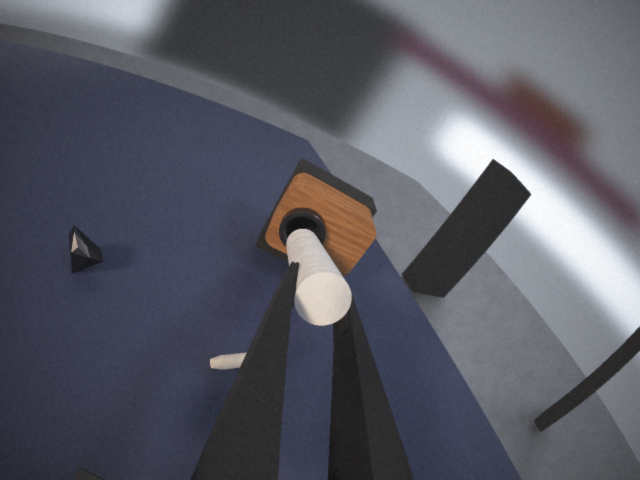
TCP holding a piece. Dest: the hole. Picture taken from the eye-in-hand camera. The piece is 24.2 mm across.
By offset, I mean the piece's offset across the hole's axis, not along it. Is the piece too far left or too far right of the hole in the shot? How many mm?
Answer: Right, 1.6 mm
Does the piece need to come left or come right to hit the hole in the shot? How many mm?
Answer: Left, 1.6 mm
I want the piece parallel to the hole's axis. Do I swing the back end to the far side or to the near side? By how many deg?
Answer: Far side, 19 deg
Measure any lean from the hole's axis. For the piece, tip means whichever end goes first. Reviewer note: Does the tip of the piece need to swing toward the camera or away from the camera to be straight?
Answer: The tip needs to swing 19° toward the camera.
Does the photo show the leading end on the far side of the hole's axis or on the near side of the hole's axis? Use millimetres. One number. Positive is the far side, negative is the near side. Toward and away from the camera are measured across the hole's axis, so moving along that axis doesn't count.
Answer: -0.5
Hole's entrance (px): x=302, y=233
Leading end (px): x=302, y=244
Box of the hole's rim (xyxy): [285, 218, 318, 247]
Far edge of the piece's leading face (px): x=300, y=260
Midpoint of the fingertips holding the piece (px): x=316, y=280
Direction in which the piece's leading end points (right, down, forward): [-0.17, -0.21, 0.96]
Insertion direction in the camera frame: [0.00, -0.50, 0.86]
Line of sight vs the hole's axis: 29 deg
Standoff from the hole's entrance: 17.8 mm
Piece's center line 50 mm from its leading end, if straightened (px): x=296, y=286
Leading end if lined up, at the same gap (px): x=300, y=244
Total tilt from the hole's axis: 20 deg
